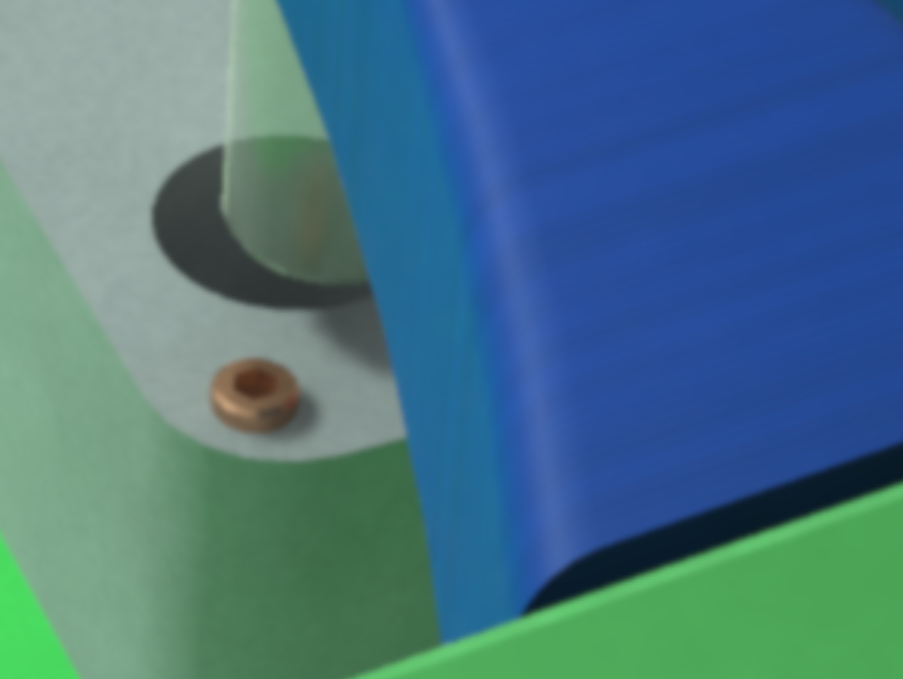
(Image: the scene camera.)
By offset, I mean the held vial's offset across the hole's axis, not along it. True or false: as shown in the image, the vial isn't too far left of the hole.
True
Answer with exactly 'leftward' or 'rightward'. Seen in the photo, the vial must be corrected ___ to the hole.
leftward
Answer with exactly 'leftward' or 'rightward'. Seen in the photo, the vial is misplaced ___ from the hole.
rightward
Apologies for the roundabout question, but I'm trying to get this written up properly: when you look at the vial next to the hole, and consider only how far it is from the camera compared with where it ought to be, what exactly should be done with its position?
Move it farther from the camera
